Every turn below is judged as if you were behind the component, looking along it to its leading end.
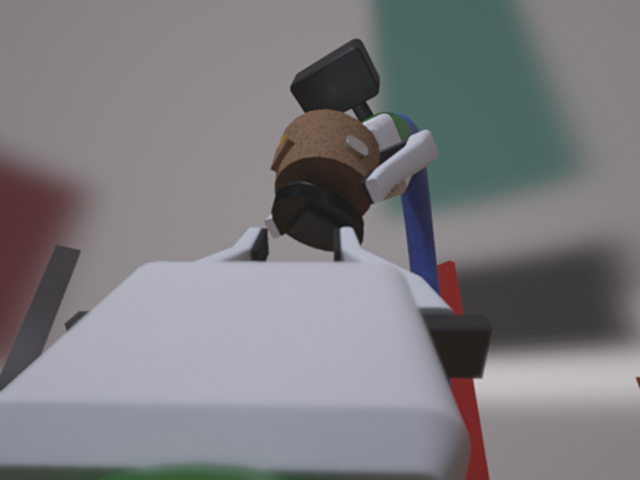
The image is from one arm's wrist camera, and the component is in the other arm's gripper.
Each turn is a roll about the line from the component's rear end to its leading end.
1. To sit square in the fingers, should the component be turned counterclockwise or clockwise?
Counterclockwise
